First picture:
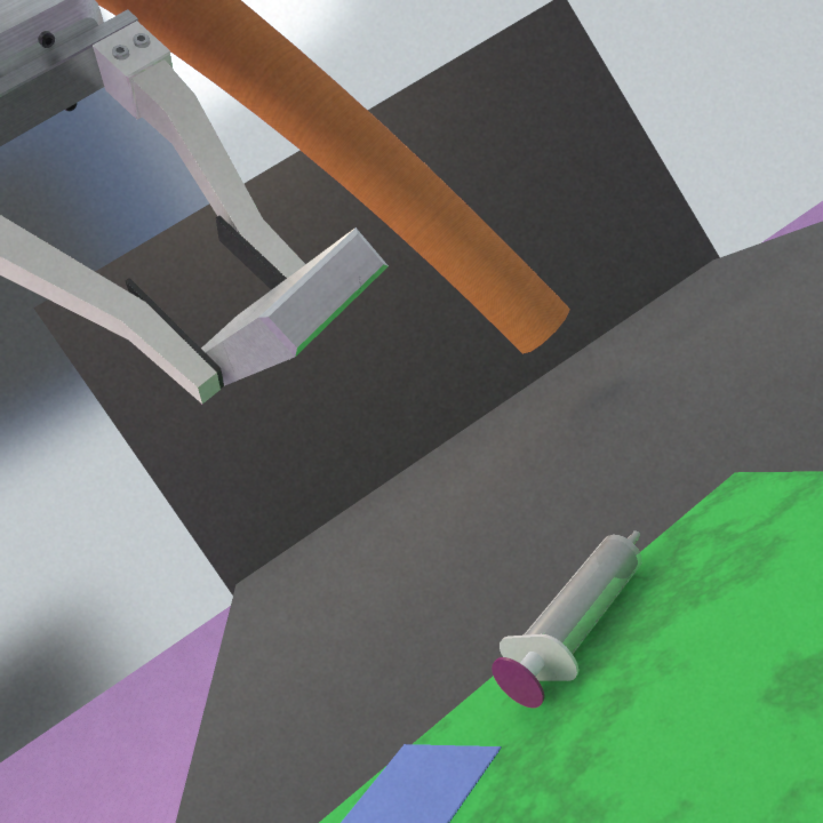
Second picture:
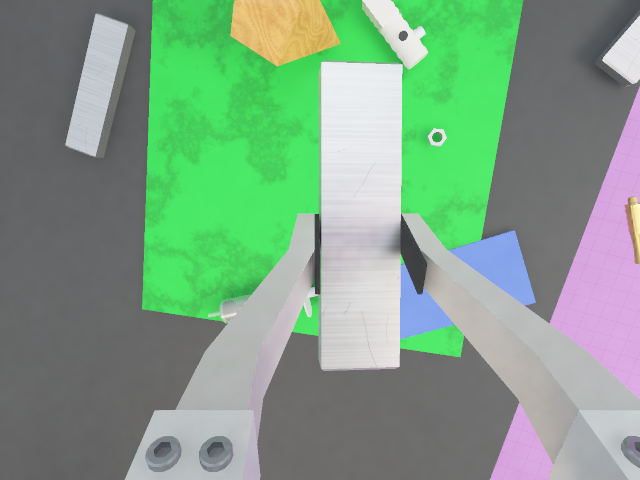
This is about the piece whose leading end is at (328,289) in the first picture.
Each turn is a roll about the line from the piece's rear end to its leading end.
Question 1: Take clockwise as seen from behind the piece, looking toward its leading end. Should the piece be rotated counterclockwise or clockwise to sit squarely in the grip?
counterclockwise
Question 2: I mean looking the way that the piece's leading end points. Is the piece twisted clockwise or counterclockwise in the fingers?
clockwise
